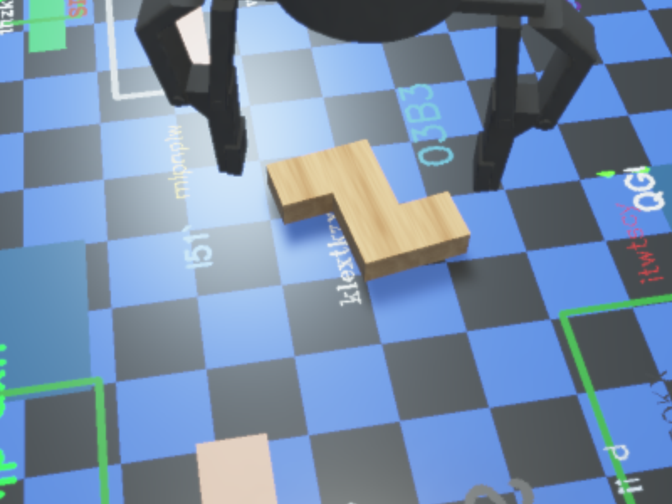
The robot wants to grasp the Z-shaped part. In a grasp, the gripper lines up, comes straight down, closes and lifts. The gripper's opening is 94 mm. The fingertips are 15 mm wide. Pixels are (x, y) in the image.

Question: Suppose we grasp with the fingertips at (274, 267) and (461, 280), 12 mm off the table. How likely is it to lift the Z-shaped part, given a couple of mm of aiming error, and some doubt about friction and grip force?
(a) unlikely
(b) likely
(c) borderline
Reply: a
